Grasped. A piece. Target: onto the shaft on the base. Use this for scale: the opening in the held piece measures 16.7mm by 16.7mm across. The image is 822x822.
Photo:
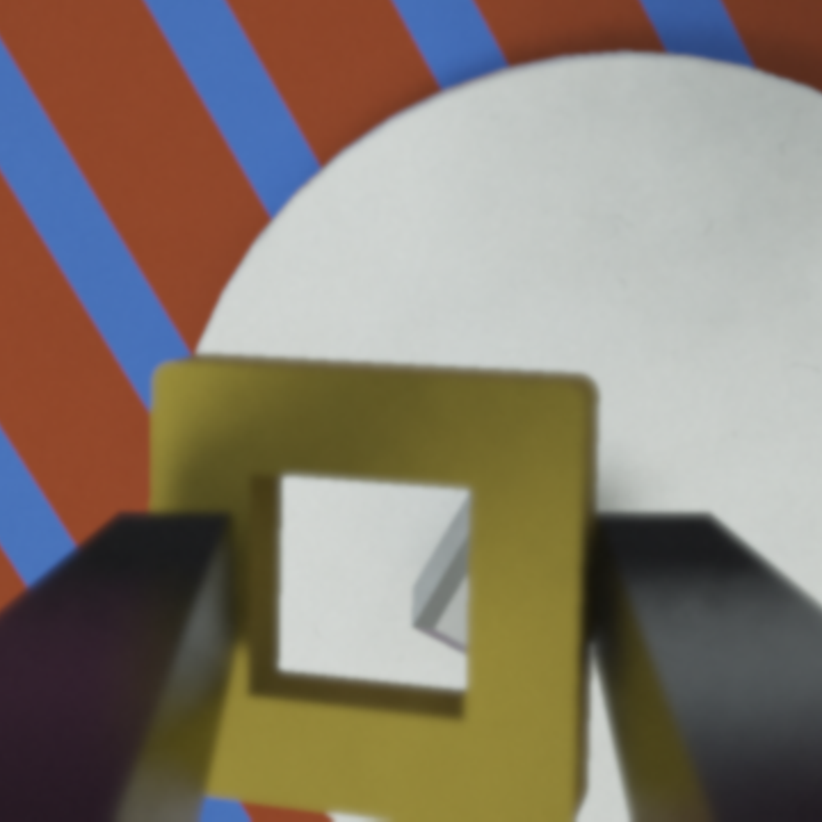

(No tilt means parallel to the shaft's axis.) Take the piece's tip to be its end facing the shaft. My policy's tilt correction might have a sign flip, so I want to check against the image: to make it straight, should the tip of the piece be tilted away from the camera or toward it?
The tip should be tilted toward the camera.
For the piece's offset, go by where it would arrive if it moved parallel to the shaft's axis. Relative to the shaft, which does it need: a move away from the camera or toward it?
away
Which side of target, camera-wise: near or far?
Near.
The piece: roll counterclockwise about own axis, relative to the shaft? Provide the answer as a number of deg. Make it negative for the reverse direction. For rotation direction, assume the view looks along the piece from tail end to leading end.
29.2
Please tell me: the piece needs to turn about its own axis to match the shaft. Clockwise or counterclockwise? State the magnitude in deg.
29.2° clockwise
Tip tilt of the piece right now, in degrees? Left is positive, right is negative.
-15.1°
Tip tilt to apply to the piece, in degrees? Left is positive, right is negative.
+15.1°
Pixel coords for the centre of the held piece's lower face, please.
(383, 573)
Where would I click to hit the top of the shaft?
(505, 610)
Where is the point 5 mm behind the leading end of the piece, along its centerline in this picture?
(364, 589)
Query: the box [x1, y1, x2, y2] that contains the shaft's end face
[434, 543, 576, 675]
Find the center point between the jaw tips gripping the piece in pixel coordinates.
(414, 578)
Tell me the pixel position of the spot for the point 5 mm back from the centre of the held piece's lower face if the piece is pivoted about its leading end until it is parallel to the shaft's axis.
(382, 600)
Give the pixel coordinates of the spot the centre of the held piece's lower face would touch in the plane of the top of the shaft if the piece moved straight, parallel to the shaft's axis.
(393, 371)
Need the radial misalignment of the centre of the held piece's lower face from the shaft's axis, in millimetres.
31.7
